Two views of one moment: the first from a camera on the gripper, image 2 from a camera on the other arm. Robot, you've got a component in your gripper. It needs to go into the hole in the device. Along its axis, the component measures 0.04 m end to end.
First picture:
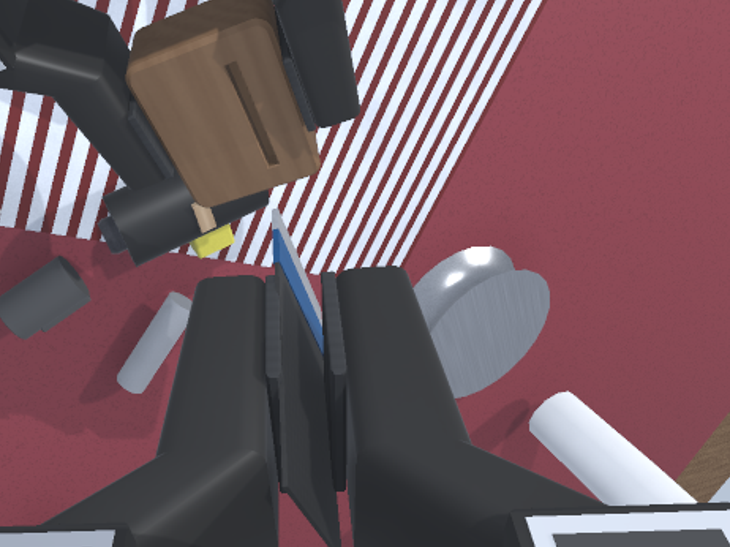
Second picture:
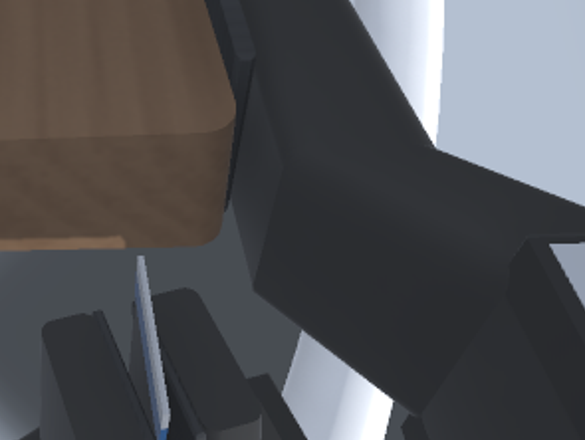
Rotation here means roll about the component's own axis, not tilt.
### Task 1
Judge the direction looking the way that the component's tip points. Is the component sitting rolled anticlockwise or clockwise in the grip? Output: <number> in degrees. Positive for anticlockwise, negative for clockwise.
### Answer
+14
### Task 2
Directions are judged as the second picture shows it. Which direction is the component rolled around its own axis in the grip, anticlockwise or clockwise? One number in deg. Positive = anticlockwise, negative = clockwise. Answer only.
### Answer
-14
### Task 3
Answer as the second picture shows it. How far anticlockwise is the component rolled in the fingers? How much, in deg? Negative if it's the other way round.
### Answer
-14
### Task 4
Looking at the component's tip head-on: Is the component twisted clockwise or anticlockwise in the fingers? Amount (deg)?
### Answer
Clockwise, 14°
